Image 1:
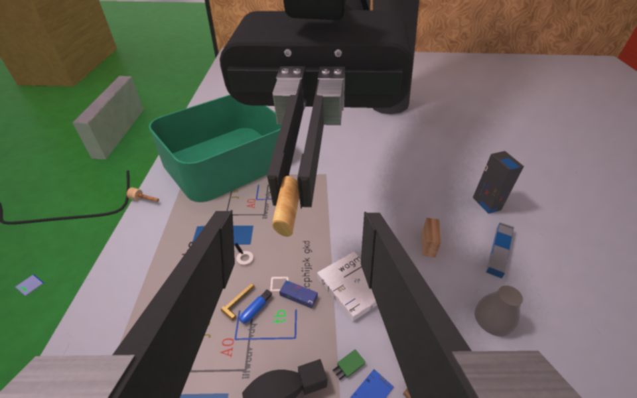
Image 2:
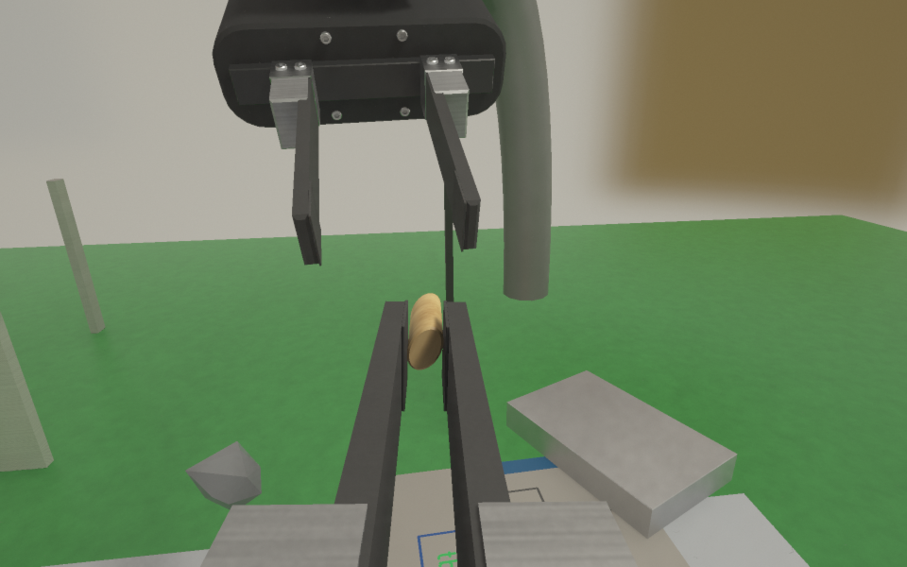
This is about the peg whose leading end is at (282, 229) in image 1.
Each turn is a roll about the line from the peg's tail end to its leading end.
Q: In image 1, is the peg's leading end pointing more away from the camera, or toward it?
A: toward
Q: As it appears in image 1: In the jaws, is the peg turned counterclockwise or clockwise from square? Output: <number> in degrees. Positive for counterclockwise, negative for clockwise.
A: 25
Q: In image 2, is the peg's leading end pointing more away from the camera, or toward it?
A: away
